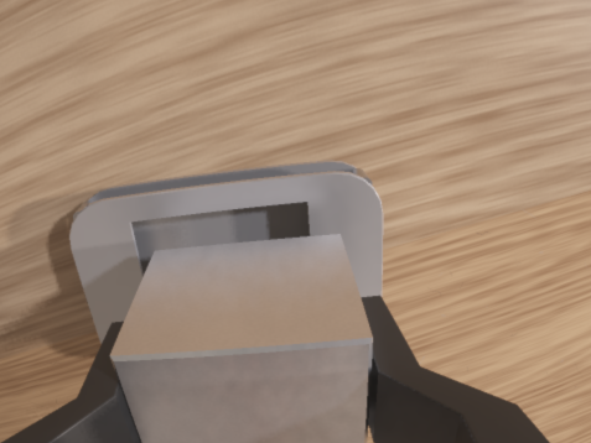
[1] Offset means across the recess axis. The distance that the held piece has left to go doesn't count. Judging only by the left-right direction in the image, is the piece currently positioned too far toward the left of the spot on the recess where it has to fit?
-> No
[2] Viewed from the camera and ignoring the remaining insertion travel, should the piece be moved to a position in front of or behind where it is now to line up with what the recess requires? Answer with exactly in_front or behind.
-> in_front
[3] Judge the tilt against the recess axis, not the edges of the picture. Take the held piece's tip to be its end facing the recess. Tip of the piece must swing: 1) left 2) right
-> 1
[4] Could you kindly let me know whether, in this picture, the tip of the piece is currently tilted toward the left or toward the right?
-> The tip is tilted toward the right.
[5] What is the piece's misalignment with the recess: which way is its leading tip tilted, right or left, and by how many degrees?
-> Right, 2 degrees
